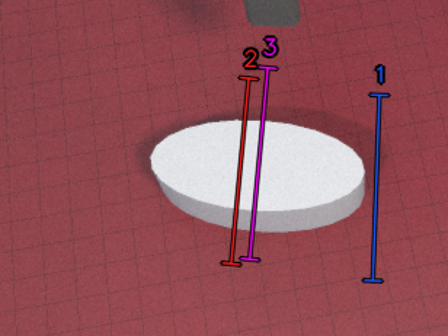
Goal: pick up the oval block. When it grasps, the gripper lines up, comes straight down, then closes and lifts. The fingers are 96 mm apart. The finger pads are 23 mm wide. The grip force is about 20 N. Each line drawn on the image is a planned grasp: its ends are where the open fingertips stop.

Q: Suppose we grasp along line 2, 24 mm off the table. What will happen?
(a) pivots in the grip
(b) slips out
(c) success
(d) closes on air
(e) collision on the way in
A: c
